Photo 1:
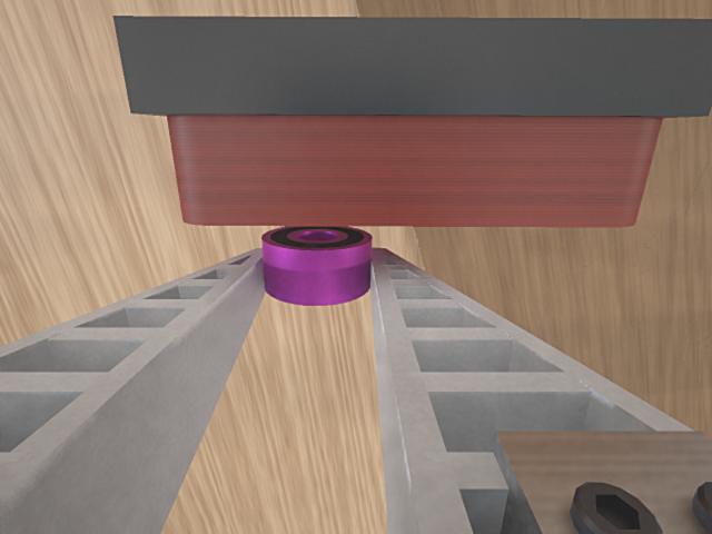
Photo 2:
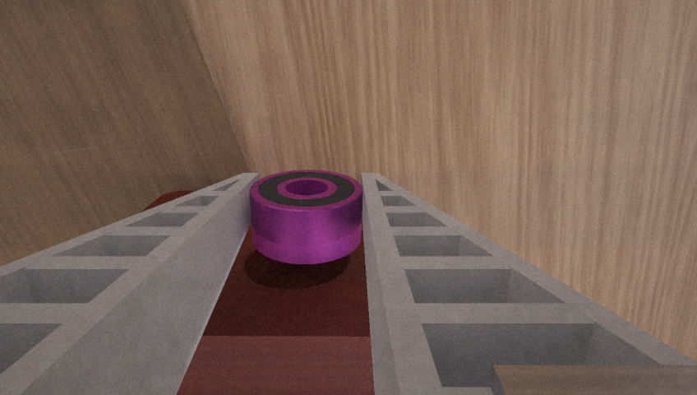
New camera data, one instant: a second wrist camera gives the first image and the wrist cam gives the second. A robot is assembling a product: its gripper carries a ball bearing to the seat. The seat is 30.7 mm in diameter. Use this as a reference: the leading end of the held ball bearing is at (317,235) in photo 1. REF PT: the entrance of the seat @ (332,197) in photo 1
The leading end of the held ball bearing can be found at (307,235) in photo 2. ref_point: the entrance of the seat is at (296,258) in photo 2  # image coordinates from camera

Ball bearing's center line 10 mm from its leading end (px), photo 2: (307,202)
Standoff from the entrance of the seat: 9.8 mm
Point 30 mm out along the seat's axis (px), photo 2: (292,161)
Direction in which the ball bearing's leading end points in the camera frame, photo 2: [-0.02, 0.93, 0.37]
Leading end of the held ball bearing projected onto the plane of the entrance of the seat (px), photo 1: (316,199)
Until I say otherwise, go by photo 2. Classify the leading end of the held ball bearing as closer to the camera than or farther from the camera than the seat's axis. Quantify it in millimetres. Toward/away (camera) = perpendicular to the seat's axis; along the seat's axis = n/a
Closer, 4.8 mm
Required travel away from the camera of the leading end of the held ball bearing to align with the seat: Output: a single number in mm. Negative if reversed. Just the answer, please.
4.8
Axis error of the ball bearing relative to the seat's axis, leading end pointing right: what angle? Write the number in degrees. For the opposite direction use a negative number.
-1
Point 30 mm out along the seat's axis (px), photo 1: (334,296)
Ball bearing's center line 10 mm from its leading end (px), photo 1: (318,270)
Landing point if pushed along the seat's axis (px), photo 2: (308,265)
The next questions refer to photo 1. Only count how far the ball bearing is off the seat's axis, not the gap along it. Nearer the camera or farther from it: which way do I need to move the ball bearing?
Farther from it.
